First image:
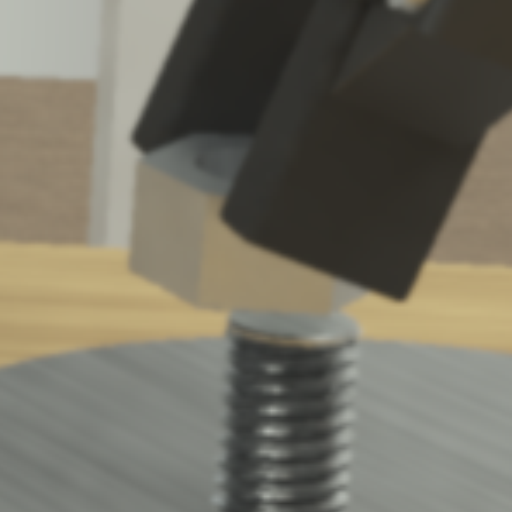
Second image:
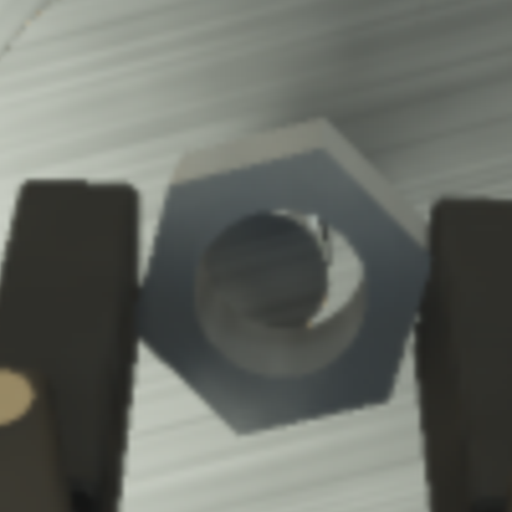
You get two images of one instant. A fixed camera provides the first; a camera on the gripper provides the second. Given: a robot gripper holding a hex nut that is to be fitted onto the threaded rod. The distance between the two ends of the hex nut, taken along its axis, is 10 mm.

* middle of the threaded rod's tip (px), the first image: [293, 319]
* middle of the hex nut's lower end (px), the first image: [255, 279]
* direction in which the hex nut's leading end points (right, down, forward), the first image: [-0.04, 0.95, 0.32]
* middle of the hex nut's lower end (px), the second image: [285, 252]
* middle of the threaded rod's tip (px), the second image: [259, 277]
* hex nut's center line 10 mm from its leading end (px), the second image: [280, 293]
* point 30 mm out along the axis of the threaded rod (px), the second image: [262, 429]
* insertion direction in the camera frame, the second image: [0.00, -0.19, 0.98]
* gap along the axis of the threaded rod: 3 mm
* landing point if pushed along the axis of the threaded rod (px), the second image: [284, 241]
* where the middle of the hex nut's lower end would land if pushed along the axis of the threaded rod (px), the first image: [253, 314]

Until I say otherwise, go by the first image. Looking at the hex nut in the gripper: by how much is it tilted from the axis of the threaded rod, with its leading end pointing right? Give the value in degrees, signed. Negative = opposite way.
-1

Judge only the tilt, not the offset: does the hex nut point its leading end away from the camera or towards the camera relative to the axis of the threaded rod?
away

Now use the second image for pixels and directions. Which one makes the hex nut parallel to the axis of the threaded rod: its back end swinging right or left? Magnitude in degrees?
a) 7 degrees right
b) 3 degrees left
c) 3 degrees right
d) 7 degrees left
c
